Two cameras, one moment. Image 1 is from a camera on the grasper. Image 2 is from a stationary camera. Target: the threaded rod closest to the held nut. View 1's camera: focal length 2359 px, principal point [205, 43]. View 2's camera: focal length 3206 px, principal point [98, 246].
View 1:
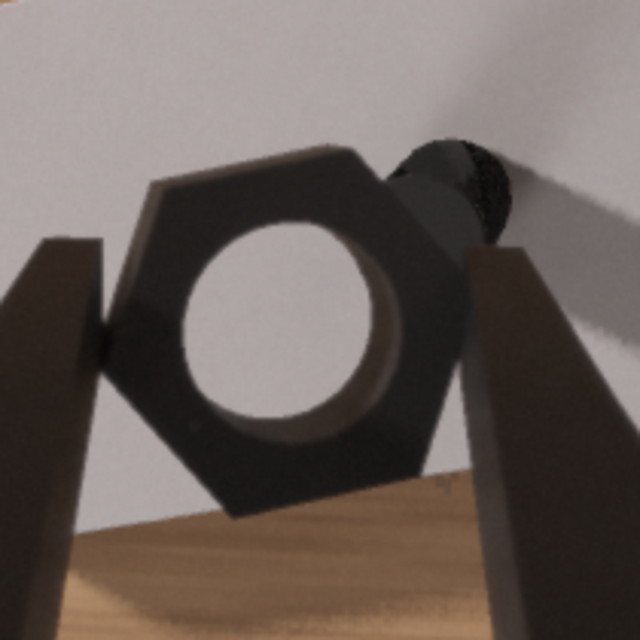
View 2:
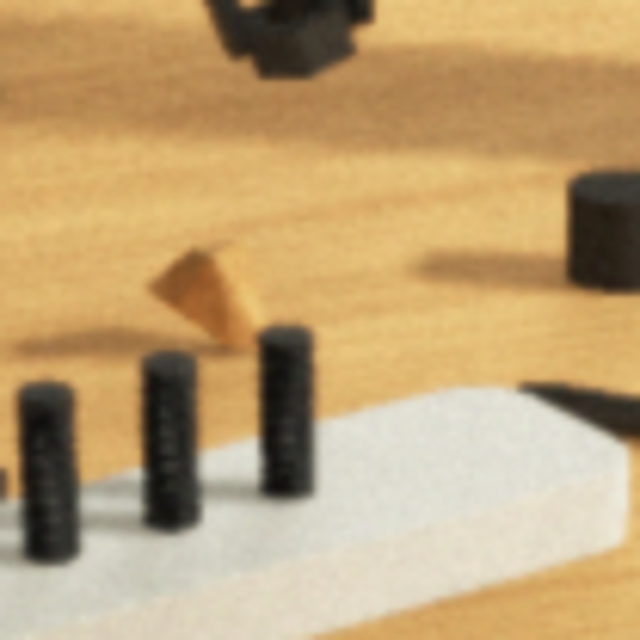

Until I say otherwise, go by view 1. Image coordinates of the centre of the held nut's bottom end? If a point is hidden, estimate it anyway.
[270, 315]

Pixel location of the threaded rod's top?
[419, 242]

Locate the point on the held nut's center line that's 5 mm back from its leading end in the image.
[283, 325]

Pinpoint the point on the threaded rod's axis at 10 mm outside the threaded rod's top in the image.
[404, 262]

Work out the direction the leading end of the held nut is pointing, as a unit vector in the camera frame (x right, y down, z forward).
[-0.10, 0.02, 0.99]

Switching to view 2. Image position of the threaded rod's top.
[286, 332]

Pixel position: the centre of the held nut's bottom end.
[305, 55]

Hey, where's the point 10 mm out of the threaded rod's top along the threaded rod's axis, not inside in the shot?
[285, 274]

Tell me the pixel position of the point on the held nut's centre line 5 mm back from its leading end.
[297, 27]

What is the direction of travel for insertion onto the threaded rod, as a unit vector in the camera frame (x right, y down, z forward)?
[0.03, 0.94, 0.33]

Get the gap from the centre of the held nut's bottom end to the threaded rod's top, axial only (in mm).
46.8 mm

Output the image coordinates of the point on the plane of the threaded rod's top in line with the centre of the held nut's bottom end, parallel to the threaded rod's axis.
[308, 334]

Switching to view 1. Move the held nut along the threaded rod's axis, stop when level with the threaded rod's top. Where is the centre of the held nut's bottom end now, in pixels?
[376, 207]

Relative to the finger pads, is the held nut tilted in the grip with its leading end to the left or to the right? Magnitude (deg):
Left, 8°

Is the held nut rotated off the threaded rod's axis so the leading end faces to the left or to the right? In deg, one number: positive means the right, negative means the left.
-17

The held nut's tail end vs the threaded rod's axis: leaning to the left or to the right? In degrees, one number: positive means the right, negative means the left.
17

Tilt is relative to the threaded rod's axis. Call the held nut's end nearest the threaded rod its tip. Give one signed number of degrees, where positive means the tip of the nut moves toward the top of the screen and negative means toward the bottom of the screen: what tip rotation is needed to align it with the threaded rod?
4

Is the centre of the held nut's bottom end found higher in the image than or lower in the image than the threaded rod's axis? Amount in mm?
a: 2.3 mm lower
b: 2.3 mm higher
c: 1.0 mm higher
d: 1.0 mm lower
b
